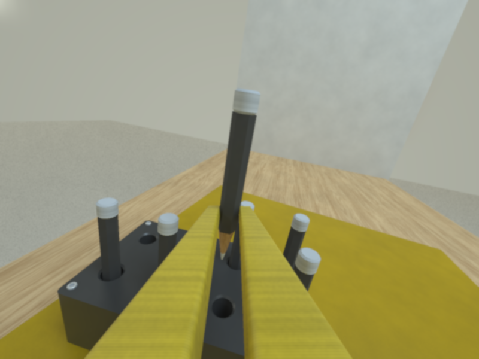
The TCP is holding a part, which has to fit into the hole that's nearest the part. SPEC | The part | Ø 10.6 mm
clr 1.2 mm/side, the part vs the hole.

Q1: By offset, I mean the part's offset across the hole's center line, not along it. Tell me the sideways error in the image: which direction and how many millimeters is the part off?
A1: Left, 5.4 mm
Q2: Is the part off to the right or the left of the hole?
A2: It's off to the left.
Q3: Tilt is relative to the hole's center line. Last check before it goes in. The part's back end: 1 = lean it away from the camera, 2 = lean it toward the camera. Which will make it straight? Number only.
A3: 1
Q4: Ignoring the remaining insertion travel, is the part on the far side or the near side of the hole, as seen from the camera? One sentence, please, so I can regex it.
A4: It is on the far side.
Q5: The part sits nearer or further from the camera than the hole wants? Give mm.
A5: Further, 5.3 mm.
